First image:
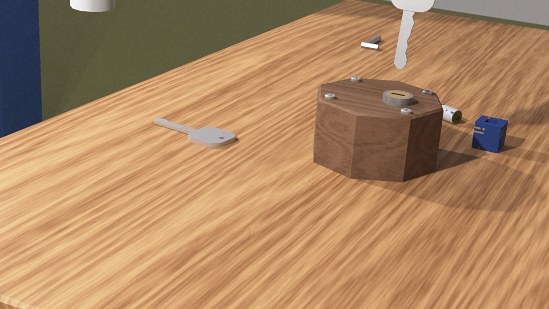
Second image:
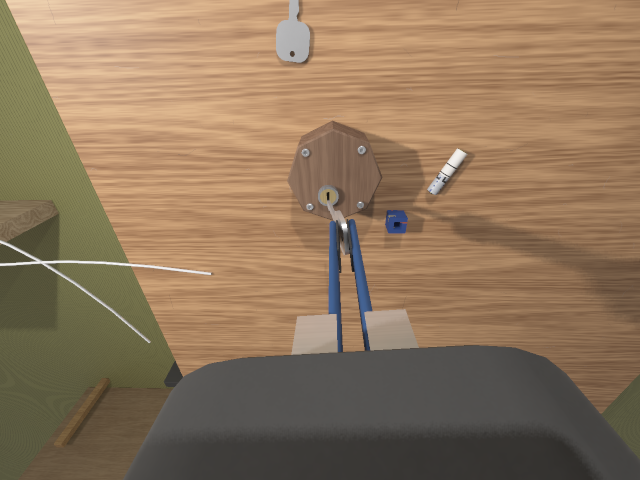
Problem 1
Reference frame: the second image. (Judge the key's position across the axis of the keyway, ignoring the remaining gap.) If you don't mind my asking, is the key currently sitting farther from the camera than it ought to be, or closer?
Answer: closer
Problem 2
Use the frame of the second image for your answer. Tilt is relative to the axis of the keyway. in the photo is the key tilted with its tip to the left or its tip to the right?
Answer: left
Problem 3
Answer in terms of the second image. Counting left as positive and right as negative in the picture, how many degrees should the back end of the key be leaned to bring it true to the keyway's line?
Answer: 11°
